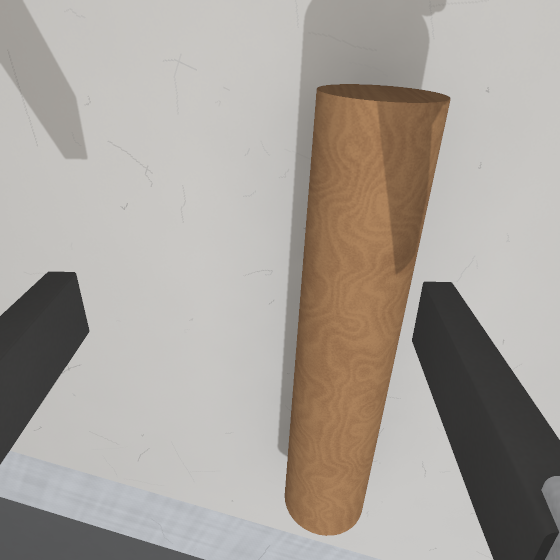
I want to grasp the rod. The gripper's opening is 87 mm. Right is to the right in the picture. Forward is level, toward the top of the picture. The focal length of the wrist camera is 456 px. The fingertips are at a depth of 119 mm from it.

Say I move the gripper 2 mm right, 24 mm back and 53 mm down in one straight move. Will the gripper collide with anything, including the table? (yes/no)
yes

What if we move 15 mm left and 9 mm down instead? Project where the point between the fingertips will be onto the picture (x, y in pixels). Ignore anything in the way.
(197, 290)

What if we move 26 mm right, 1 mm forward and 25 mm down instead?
(340, 262)

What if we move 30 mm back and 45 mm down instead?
(262, 309)
